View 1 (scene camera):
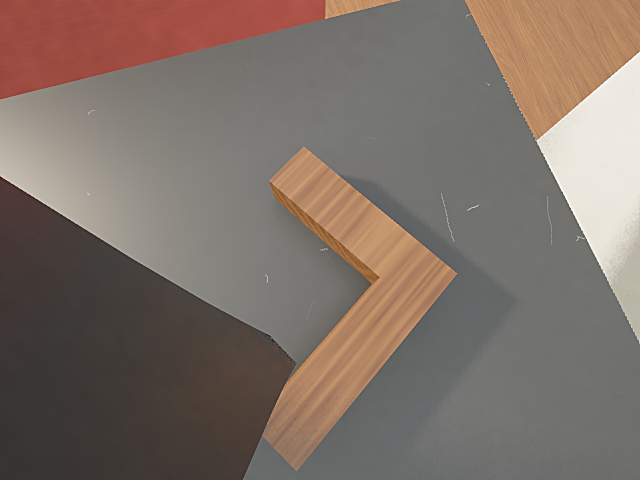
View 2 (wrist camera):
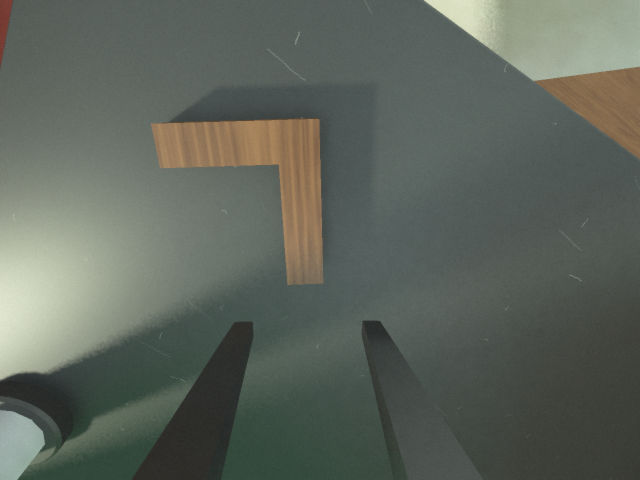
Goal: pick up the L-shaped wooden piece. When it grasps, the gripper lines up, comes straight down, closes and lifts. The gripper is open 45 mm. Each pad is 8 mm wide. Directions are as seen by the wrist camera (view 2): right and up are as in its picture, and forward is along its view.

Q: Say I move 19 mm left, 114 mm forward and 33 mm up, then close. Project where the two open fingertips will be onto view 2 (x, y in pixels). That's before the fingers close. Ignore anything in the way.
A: [258, 243] and [317, 244]

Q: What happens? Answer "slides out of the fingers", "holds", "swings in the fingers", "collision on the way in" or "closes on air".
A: collision on the way in

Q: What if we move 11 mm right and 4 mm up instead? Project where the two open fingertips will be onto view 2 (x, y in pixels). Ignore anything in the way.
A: [279, 319] and [388, 318]

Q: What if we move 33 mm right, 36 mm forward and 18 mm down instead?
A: [330, 343] and [415, 342]

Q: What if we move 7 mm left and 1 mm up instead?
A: [235, 325] and [344, 324]

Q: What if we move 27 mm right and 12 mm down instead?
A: [319, 358] and [427, 356]

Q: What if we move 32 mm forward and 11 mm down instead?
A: [266, 332] and [353, 331]

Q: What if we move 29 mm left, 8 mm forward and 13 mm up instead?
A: [190, 293] and [294, 292]

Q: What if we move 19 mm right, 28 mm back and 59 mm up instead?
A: [293, 169] and [429, 170]
